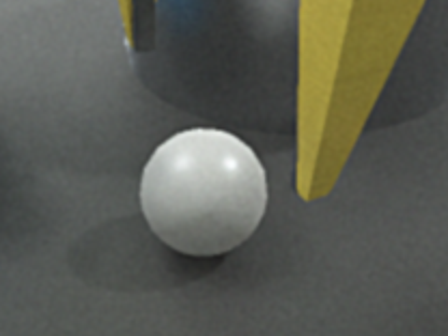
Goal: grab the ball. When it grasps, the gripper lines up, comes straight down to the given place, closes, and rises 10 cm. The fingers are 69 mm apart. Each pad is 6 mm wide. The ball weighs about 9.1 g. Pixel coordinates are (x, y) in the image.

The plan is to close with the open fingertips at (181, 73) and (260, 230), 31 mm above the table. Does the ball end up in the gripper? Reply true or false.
false
